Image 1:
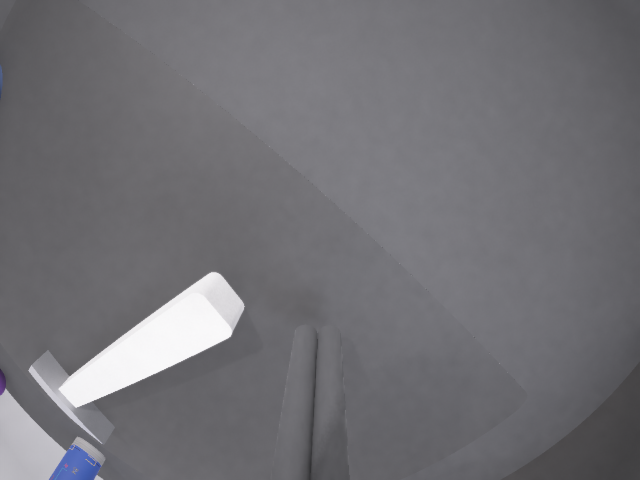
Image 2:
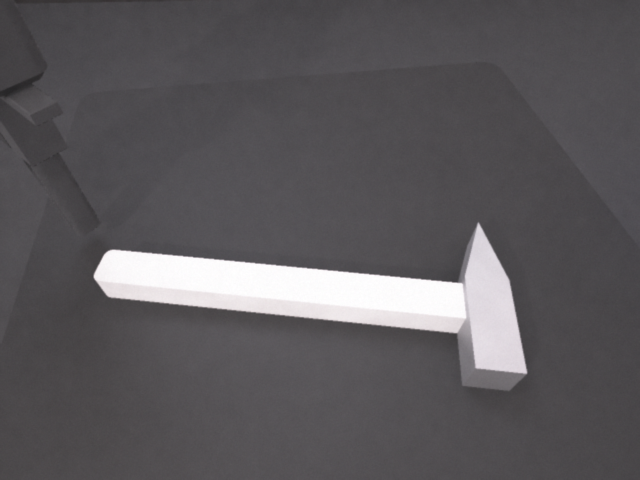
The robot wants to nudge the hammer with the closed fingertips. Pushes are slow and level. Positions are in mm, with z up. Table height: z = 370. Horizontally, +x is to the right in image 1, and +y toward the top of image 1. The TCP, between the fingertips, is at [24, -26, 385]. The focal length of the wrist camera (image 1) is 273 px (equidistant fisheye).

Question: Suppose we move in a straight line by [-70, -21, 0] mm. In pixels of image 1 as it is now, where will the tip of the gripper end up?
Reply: [168, 361]

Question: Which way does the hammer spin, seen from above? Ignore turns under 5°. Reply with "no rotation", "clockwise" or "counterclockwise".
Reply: no rotation
